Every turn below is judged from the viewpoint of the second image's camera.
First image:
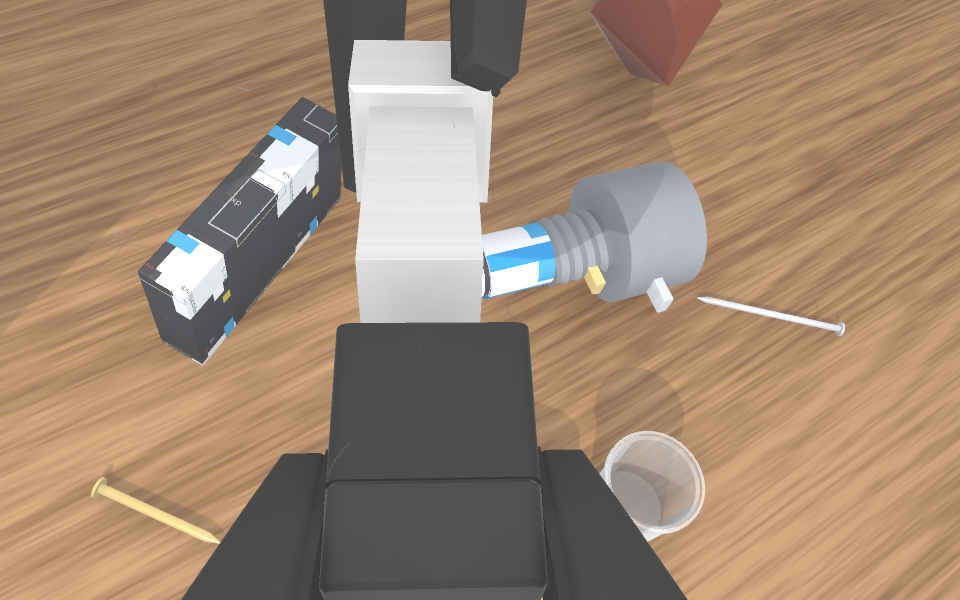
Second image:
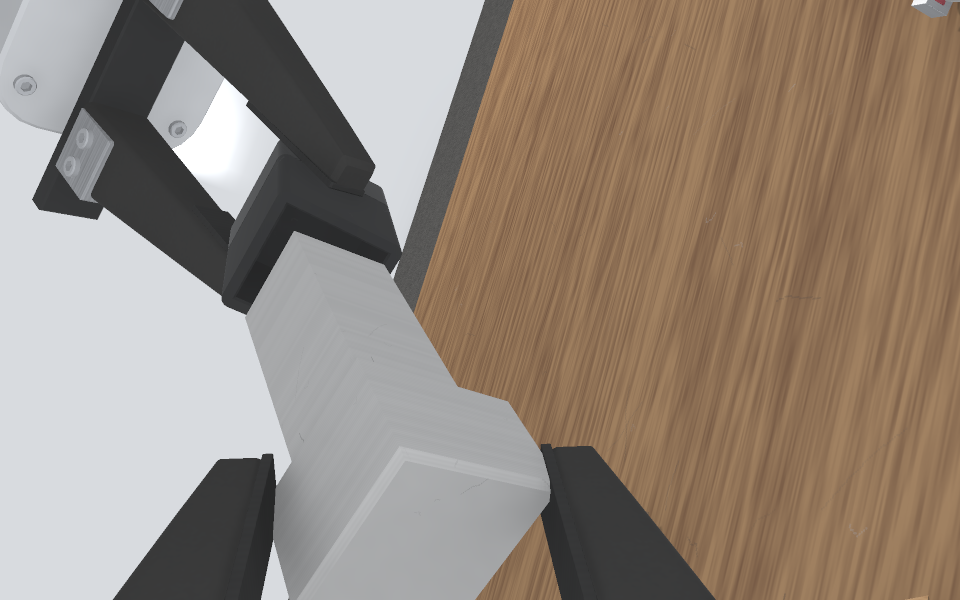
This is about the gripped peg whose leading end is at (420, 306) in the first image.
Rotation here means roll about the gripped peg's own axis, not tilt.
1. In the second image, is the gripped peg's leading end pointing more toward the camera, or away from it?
Away

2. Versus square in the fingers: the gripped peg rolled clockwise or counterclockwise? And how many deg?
Clockwise, 33°

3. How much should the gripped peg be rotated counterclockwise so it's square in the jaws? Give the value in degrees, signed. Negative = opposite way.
+33
